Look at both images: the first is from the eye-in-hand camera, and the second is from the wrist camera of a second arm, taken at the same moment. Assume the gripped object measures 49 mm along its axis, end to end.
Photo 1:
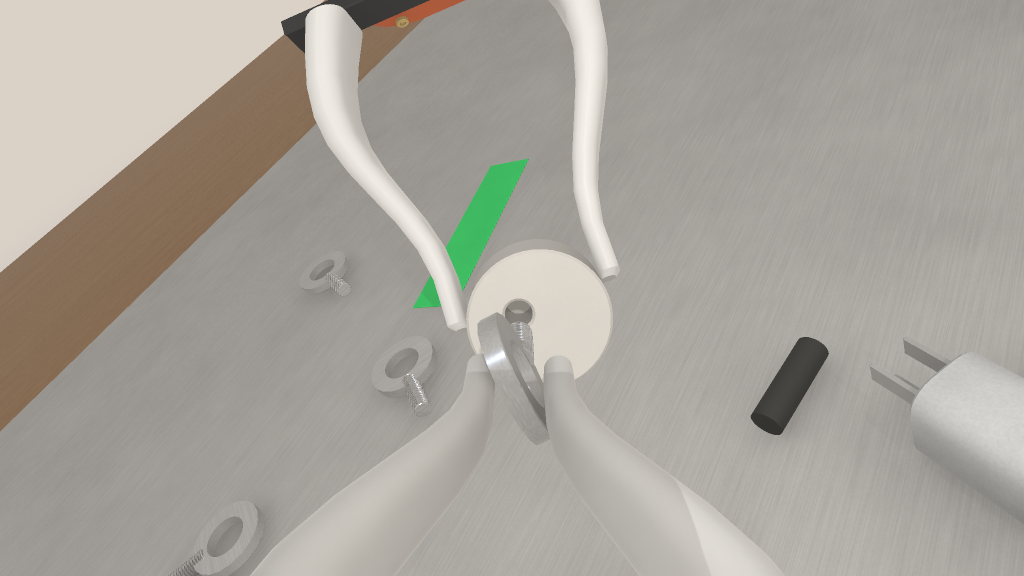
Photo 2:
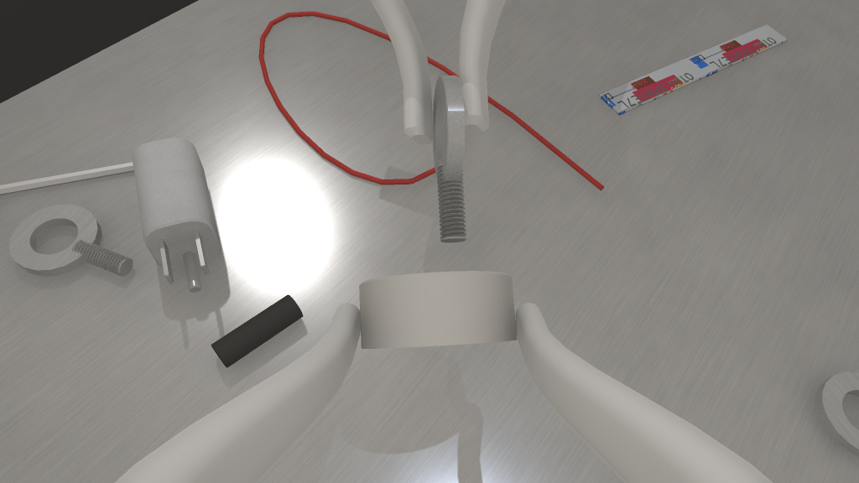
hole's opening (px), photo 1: (518, 314)
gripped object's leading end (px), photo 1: (518, 334)
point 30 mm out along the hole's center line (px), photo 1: (518, 347)
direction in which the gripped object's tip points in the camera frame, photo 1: [0.01, -0.25, 0.97]
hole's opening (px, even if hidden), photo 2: (453, 277)
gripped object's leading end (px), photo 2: (453, 240)
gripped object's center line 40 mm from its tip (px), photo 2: (446, 110)
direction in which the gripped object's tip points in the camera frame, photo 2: [0.05, 0.99, -0.15]
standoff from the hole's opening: 11 mm
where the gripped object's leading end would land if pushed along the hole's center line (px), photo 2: (455, 278)
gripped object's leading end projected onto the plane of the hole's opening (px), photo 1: (518, 323)
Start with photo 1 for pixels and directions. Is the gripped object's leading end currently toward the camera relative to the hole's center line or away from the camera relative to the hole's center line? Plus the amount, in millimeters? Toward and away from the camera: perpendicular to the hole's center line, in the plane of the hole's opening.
away, 3 mm
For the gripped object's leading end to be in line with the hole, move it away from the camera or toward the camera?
toward
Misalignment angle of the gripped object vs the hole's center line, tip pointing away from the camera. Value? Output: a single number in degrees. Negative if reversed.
0
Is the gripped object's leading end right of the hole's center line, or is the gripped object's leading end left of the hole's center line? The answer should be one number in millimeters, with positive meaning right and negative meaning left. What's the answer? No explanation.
0
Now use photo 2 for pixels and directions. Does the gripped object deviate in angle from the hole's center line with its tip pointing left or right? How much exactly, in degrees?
0°
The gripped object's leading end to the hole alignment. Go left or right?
left
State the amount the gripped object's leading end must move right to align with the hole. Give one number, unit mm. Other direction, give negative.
-1
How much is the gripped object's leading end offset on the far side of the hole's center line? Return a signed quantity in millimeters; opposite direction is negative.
3
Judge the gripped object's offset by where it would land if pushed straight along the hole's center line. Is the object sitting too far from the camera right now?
Yes
